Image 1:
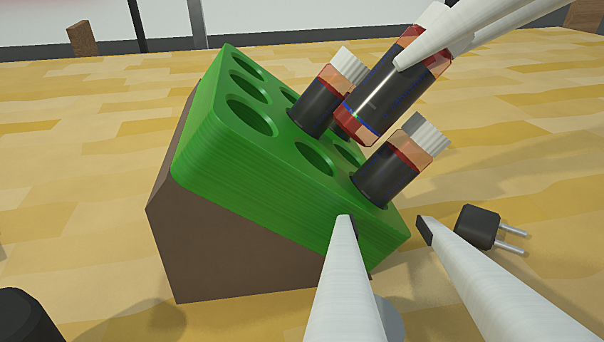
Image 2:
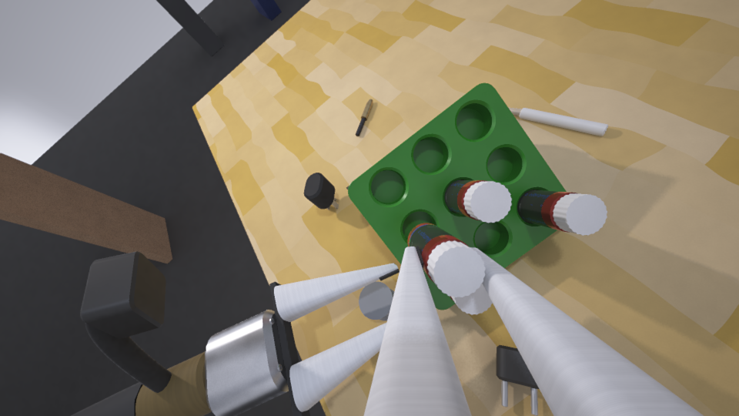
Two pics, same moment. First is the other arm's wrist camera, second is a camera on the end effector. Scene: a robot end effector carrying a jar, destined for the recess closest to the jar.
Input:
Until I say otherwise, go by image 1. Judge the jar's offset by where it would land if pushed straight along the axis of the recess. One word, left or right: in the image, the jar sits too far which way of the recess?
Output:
right

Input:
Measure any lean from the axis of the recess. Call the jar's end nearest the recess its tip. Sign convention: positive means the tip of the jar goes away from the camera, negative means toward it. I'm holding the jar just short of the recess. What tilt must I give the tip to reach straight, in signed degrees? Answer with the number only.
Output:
2

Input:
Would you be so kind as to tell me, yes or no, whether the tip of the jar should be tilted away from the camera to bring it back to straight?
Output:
Yes
